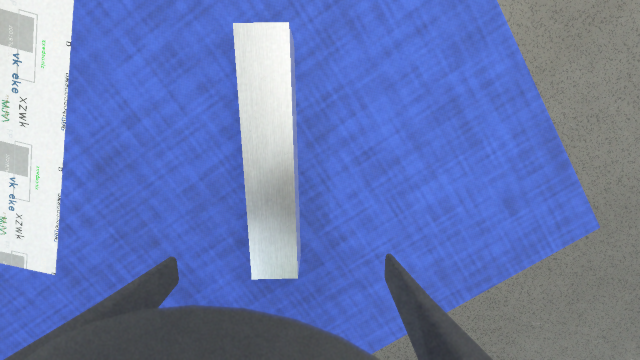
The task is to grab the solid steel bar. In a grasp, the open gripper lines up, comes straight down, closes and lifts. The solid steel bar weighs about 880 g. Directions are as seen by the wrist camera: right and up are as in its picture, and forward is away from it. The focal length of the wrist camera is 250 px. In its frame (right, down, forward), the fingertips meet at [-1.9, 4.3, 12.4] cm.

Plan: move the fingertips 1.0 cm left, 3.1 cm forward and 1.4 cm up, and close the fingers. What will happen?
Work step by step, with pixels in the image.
Open fingertips: [190, 229] and [356, 227]
Their height above the table: 2.0 cm
Way in: clear.
The fingers overlap it by 0.9 cm from their tips.
Width at the pads: 2.7 cm
Once gripped, the pads press on it head-on.
Weight: about 880 g
Center of mass: [273, 160], 4.2 cm horizontally from the middle of where it's gripped
That's more twist than the pads can resist.
Answer: It swings in the fingers, since they grip too far from its center of mass.
